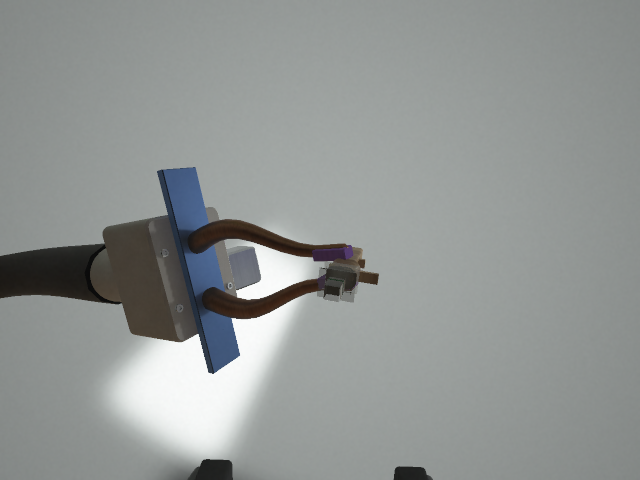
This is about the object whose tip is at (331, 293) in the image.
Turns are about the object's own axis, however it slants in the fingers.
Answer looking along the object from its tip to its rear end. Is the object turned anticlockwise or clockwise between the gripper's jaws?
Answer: clockwise
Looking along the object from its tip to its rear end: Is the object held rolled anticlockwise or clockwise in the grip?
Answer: clockwise
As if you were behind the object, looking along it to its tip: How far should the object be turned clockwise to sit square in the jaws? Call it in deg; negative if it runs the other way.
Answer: 16
